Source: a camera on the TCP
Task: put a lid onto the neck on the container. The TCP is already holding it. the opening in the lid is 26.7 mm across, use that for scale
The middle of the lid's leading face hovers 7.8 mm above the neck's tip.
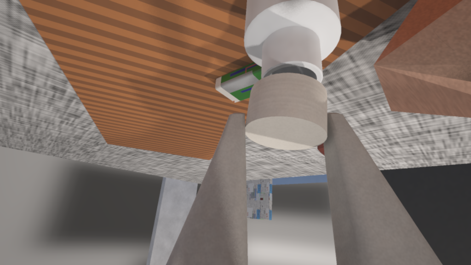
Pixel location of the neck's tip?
(290, 82)
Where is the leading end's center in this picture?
(287, 96)
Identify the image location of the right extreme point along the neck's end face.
(321, 79)
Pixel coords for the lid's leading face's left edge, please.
(251, 96)
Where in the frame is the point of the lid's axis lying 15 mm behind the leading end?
(284, 129)
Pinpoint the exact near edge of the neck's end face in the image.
(290, 63)
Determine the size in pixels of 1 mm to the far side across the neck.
1.3
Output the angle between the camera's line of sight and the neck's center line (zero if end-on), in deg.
56 deg
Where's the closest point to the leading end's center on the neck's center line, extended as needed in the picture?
(291, 97)
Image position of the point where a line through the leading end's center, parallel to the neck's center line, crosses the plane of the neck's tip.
(286, 80)
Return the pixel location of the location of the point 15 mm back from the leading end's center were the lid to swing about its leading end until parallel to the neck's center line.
(287, 130)
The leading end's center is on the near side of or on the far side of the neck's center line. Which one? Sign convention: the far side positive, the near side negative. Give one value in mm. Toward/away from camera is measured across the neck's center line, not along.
-1.1
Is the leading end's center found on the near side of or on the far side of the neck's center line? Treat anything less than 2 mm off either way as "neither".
neither
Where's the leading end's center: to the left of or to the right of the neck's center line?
Left
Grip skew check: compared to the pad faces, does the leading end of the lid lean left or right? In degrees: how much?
Right, 9 deg
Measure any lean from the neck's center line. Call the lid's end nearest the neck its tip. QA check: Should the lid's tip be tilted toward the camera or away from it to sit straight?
The tip should be tilted 3° toward the camera.
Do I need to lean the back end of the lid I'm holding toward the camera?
No.
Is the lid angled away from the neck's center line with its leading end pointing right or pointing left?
Right
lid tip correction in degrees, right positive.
-5
